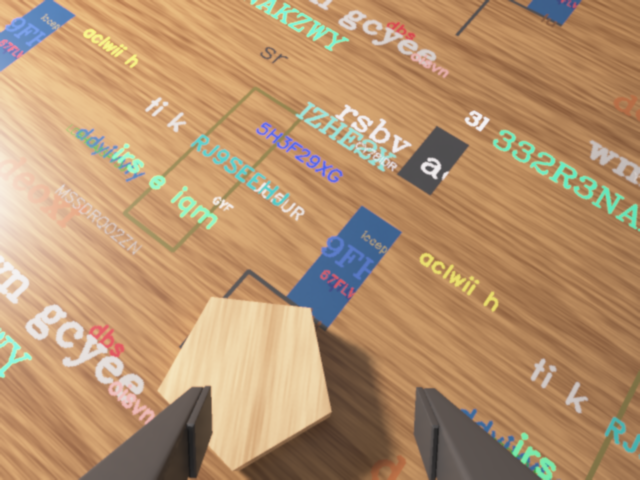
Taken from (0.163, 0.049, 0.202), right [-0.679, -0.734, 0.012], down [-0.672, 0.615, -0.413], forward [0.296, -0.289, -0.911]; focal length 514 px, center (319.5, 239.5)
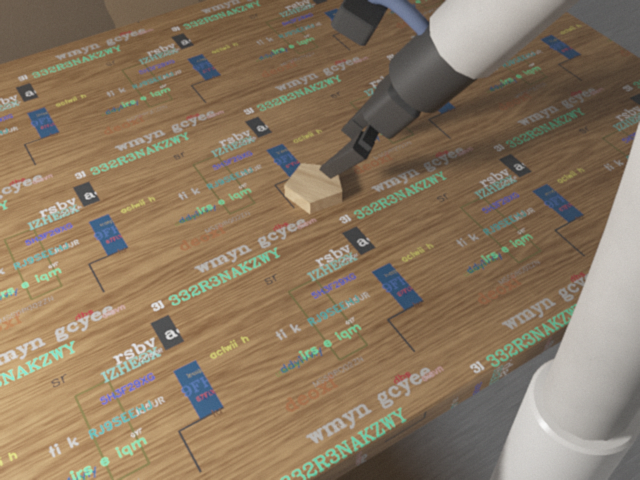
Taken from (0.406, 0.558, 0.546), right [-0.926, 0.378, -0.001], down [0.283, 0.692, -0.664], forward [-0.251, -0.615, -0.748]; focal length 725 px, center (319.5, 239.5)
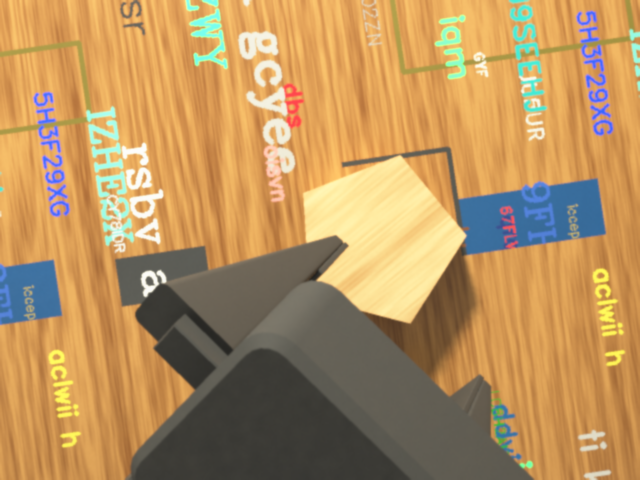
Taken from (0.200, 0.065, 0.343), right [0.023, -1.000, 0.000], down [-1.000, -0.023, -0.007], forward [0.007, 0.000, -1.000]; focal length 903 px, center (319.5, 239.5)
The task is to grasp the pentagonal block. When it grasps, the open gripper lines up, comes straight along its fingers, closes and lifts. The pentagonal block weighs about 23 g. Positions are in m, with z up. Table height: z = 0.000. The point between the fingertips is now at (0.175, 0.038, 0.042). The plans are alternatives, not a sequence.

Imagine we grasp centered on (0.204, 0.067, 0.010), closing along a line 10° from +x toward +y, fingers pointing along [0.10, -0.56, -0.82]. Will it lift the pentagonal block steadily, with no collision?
Yes.

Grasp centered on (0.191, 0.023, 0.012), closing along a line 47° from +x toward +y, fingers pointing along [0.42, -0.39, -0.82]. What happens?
A finger hits the pentagonal block on the way in.

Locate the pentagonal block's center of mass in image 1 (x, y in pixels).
(251, 376)

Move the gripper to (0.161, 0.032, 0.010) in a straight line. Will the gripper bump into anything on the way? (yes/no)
yes

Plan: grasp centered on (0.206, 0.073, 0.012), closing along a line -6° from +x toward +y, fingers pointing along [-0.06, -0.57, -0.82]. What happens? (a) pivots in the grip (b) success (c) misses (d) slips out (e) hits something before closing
d

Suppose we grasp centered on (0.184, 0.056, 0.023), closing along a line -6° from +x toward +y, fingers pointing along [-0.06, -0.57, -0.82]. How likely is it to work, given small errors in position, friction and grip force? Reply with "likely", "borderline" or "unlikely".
unlikely

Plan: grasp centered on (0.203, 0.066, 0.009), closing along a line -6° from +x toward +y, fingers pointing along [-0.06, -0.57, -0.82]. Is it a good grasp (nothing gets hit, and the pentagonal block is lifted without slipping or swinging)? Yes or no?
Yes

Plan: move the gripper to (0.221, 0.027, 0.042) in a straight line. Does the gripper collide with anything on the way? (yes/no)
no

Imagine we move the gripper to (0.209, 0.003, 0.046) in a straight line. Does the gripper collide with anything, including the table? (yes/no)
no
